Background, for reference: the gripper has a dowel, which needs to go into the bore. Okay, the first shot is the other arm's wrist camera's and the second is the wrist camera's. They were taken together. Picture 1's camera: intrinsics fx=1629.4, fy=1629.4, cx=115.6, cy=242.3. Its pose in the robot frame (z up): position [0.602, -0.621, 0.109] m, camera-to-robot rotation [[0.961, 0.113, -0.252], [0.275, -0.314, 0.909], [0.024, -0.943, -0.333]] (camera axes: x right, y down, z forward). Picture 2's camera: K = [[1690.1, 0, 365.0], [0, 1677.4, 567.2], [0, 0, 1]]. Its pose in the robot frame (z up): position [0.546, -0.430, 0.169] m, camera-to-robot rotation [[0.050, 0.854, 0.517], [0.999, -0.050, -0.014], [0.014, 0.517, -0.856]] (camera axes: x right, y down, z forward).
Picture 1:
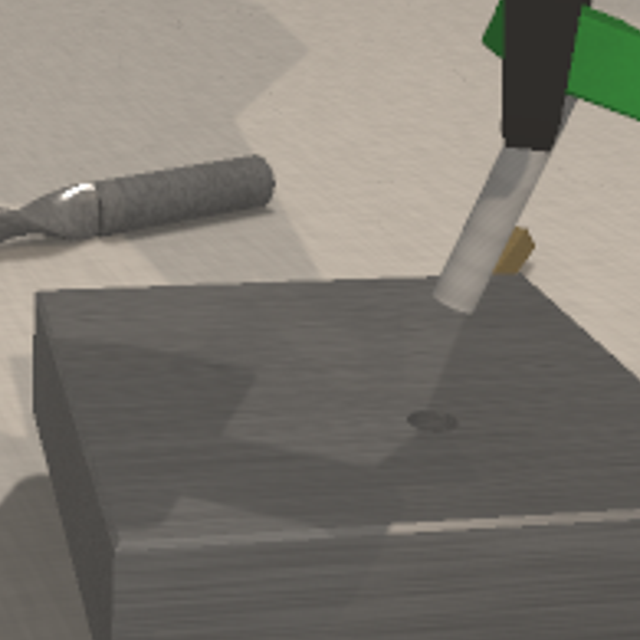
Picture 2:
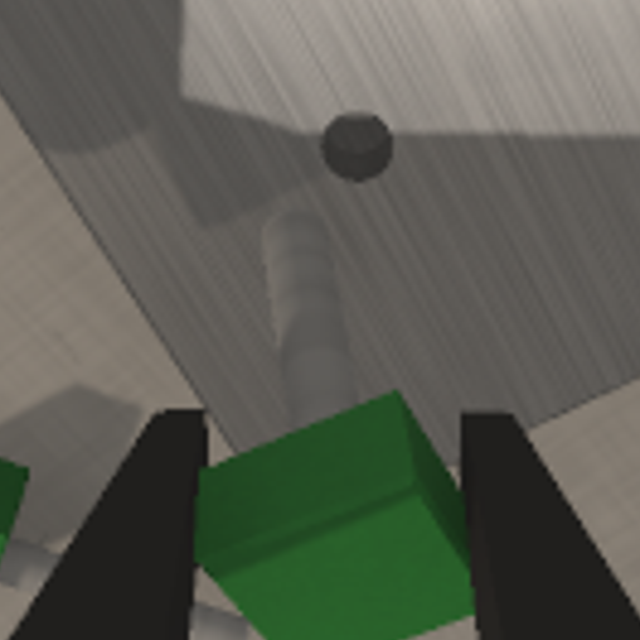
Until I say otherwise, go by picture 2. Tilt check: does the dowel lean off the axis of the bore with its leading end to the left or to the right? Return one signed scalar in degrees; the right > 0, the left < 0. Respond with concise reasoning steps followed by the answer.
Leading end at (294, 234)
30 mm back along its center line: (340, 508)
If it were straight, that would be at (284, 394)
The difference has a component of 57.3 px to the right
At about 14.98 px/mm, that's 57.3 / 14.98 = 3.8 mm
Its tail end leans asin(3.8 / 30) = 7° that way, so its leading end points to the left
So: -7
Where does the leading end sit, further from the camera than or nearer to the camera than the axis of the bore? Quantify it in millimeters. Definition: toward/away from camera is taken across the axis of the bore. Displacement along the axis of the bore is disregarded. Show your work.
Picture 2: leading end at (294, 234), bore at (357, 146)
Picture 1: leading end at (452, 302), bore at (432, 421)
Let g be the gap along the axis, d the offset away from picture 2's camera, and s the offset to the right in picture 2
s ≈ -5.2 mm
In picture 2 it looks 6.7 mm out along the axis: 0.29 g + 0.95 d + 0.05 s = 6.7
In picture 1 it looks 14.4 mm out along the axis: 0.91 g - 0.06 d + 0.42 s = 14.4
Solving: g = 18.3 mm, d = 1.7 mm
So: 1.7 mm further
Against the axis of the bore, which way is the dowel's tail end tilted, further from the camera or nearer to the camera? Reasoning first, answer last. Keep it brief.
Leading end at (294, 234)
30 mm back along its center line: (340, 508)
If it were straight, that would be at (284, 394)
The difference has a component of 125.9 px further from the camera
At about 13.24 px/mm, that's 125.9 / 13.24 = 9.5 mm
Its tail end leans asin(9.5 / 30) = 18° that way, so its leading end points nearer to the camera
So: Further
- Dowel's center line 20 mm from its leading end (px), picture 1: (526, 151)
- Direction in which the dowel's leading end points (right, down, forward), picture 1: [-0.36, 0.88, 0.30]
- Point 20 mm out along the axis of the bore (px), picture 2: (359, 223)
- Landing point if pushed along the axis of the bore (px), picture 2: (299, 163)
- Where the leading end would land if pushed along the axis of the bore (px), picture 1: (438, 440)
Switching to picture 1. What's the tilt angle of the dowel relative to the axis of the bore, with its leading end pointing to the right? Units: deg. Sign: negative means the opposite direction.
-19
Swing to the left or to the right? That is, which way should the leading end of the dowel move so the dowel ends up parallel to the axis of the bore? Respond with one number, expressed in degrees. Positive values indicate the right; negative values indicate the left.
19
